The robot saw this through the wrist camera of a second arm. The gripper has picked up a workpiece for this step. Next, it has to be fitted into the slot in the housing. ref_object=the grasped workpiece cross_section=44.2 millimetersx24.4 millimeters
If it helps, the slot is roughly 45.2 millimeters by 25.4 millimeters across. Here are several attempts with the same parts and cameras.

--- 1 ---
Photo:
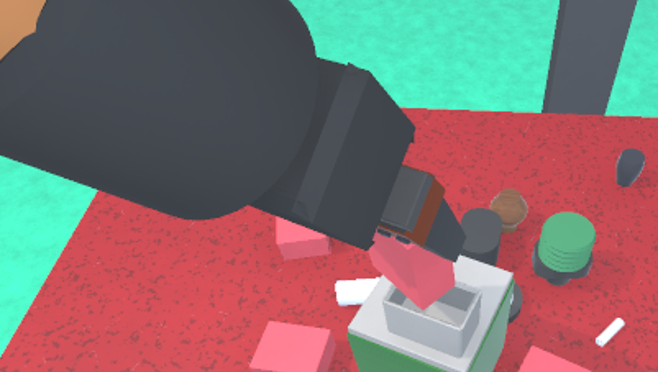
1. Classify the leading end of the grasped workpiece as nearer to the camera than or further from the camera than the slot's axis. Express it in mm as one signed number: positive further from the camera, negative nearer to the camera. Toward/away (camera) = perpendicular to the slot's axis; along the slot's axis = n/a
4.6

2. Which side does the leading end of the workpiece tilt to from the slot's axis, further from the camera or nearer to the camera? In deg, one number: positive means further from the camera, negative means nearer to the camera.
1.3

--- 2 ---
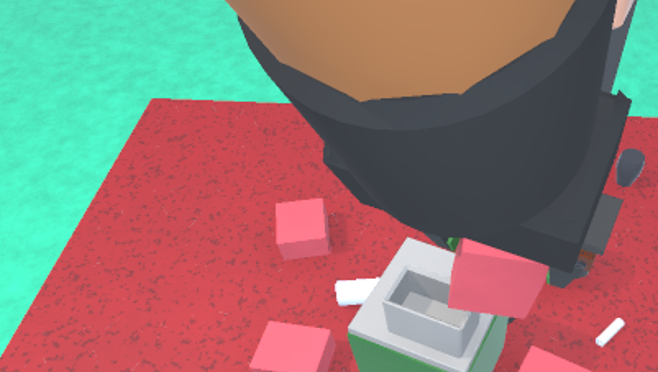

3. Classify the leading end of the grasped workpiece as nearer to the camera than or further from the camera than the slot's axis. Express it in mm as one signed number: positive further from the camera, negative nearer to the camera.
-5.5

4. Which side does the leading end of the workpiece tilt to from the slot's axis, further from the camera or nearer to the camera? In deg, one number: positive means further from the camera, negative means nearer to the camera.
3.9

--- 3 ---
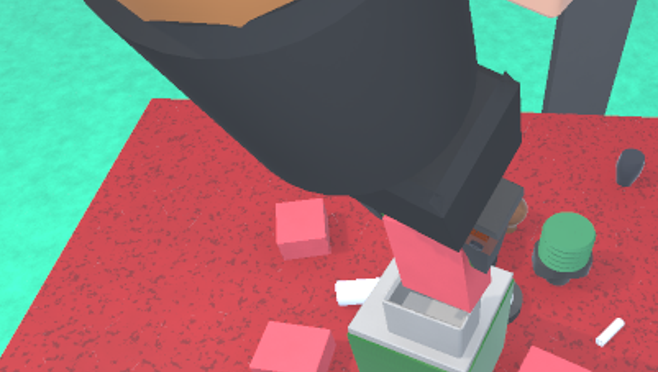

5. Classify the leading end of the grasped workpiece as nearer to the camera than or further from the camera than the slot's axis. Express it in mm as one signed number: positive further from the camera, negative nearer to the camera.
-2.0

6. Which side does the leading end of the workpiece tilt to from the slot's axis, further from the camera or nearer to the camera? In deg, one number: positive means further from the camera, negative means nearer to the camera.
-2.5

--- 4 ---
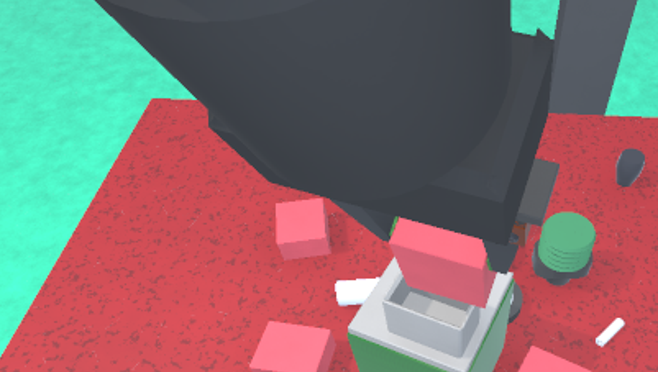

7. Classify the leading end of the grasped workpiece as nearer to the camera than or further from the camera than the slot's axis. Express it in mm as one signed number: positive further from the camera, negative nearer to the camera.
-5.5

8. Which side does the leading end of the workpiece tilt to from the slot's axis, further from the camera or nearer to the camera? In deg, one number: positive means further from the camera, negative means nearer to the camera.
15.5

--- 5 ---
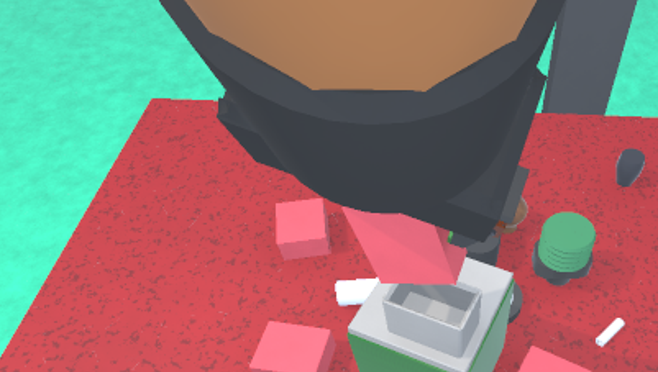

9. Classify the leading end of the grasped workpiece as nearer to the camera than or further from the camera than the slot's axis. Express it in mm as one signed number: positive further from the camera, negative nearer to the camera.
1.9

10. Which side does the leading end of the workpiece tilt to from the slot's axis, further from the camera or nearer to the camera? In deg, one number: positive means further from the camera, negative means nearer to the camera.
-8.5

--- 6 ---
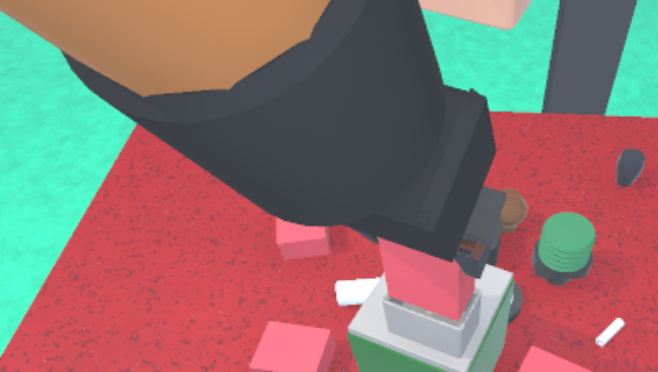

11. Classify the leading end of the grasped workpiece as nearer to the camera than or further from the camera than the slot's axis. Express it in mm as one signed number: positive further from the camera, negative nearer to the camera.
0.0

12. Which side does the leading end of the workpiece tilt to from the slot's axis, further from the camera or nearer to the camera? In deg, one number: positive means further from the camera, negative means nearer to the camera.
0.0

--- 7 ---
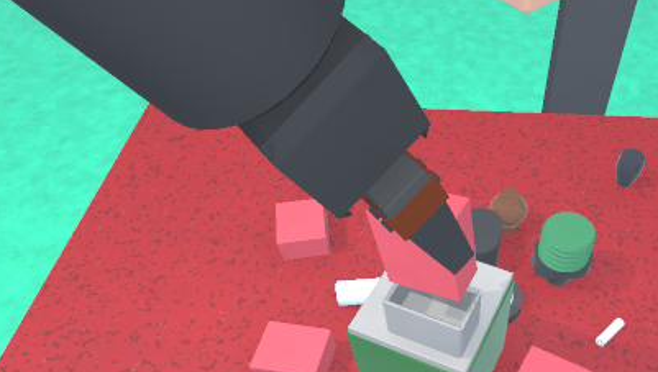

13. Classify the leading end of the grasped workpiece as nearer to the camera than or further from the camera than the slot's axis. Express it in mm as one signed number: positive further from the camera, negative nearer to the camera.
2.5

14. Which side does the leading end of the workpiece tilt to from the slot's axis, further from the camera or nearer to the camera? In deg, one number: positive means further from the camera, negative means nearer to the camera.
-3.2

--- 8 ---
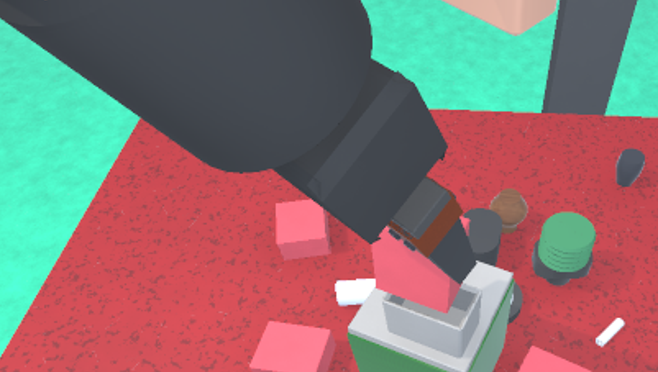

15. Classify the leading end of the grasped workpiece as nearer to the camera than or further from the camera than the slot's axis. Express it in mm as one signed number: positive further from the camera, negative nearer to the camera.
4.2

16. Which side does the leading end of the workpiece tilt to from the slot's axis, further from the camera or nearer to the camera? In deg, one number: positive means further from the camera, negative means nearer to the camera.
-0.7
